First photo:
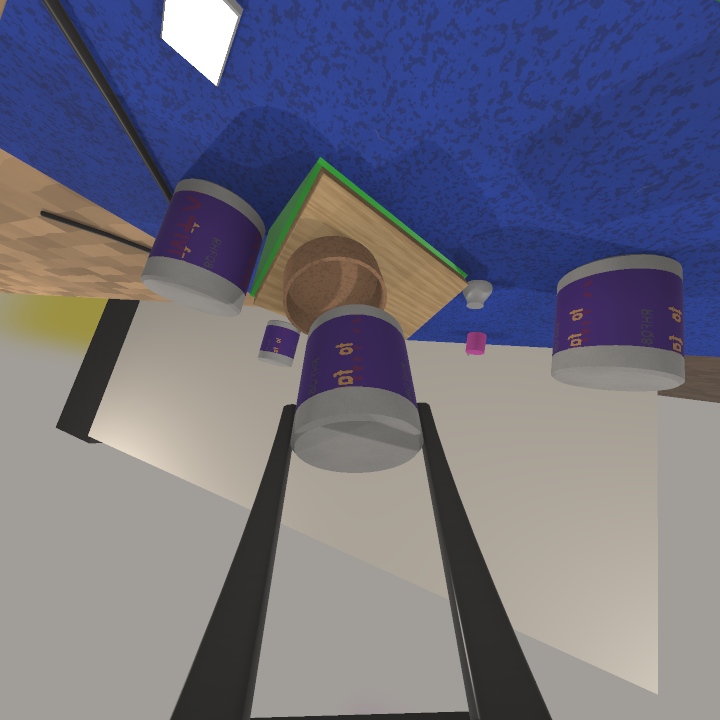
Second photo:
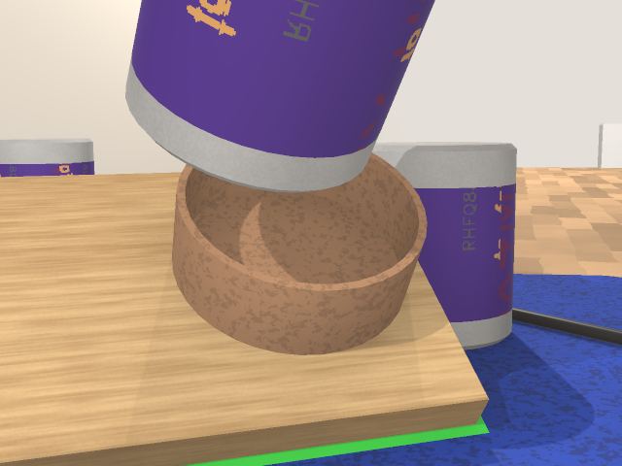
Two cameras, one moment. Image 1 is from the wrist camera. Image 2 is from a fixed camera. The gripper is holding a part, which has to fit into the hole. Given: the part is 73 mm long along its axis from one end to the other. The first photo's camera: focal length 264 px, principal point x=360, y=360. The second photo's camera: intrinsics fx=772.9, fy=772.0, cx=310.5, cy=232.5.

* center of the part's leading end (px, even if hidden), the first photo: x=356, y=341
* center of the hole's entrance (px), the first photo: x=336, y=304
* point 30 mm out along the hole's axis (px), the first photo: x=341, y=338
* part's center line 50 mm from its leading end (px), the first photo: x=356, y=408
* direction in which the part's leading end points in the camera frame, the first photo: [-0.02, -0.74, 0.67]
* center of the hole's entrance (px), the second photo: x=304, y=200
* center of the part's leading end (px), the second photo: x=249, y=122
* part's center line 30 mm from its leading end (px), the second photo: x=283, y=9
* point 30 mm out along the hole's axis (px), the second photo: x=323, y=103
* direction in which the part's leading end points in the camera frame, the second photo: [-0.30, 0.77, 0.57]
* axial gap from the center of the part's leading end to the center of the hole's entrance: 2.10 cm
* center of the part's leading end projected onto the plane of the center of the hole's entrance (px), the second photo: x=240, y=189
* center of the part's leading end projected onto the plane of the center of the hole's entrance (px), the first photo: x=351, y=319
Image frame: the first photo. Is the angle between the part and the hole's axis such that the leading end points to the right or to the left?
right
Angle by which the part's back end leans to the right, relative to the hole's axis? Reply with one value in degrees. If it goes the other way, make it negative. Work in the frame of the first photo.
-8
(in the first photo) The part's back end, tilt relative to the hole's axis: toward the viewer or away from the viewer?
toward
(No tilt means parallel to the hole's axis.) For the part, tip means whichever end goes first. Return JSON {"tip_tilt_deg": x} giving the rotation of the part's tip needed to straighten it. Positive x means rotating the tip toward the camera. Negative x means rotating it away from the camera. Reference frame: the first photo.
{"tip_tilt_deg": 5}
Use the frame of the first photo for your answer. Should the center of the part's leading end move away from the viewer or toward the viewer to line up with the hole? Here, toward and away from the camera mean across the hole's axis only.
toward
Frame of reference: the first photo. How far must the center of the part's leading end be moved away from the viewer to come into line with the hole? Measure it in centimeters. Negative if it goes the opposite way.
-1.49
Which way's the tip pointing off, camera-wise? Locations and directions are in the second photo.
Toward the camera.
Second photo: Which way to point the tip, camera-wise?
Away from the camera.
